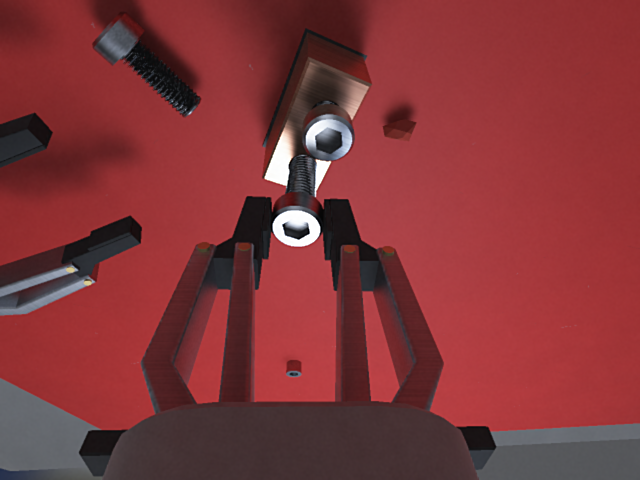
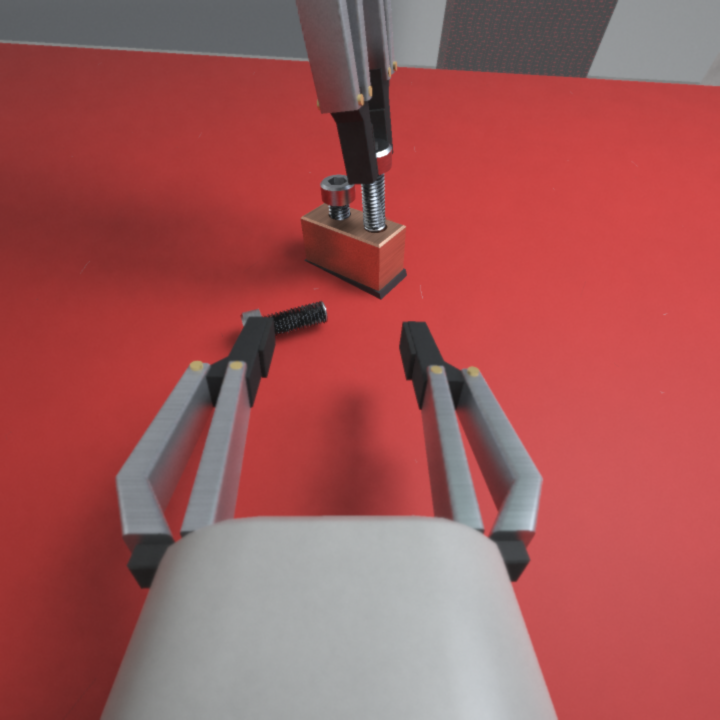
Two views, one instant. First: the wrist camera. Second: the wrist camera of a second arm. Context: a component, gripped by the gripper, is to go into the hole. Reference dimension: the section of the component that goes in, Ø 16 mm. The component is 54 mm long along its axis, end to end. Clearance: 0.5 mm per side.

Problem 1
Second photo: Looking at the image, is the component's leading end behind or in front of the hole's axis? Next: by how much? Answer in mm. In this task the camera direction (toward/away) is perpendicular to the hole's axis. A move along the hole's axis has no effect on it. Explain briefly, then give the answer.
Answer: The second photo: tip at (374, 225), hole at (375, 226)
The first photo: tip at (303, 166), hole at (302, 167)
Let g be the gap along the axis, d the offset away from the second photo's camera, and s the offset to the right in the second photo
s ≈ -0.8 mm
In the second photo it looks 1.0 mm out along the axis: 0.88 g + 0.48 d = 1.0
In the first photo it looks 0.5 mm across the axis (right is positive): 0.97 d + 0.23 s = 0.5
Solving: g = 0.8 mm, d = 0.7 mm
Final answer: 0.7 mm behind
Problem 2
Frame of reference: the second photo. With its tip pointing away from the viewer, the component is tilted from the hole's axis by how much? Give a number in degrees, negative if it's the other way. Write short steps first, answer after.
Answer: If it were straight, the component would be seen about 61° from end-on
It's seen about 58° from end-on
Its tail end leans 61 - 58 = 3° toward the viewer, so its tip points away from the viewer
Final answer: +3
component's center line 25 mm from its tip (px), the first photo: (300, 192)
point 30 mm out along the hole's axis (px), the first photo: (303, 200)
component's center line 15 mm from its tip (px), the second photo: (373, 205)
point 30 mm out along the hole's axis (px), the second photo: (375, 184)
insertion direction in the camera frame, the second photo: [0.03, 0.66, 0.75]
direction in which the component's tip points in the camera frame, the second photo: [0.07, 0.61, 0.79]
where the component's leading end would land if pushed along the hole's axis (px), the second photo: (374, 226)
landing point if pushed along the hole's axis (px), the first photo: (303, 165)
